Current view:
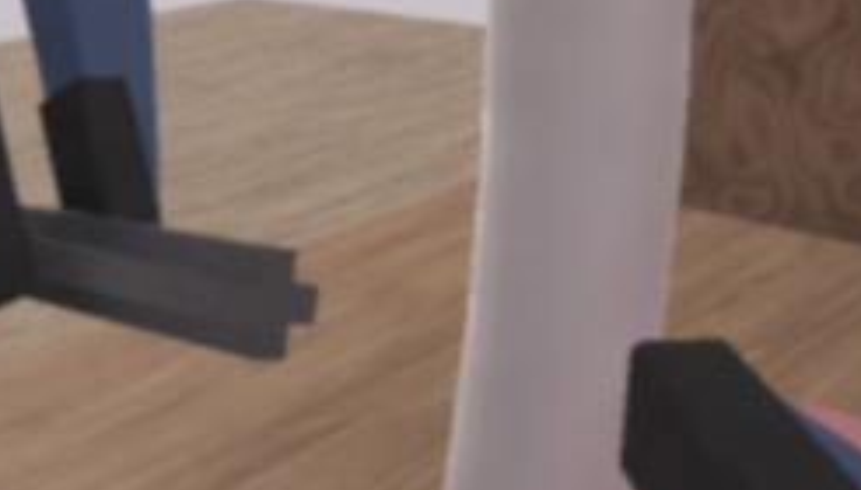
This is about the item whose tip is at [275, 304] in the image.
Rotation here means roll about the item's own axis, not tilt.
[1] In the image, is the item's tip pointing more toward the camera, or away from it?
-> toward
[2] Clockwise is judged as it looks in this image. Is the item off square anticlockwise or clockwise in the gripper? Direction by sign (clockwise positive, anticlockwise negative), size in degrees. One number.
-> 9
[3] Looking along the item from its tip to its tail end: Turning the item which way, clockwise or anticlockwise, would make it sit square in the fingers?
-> anticlockwise
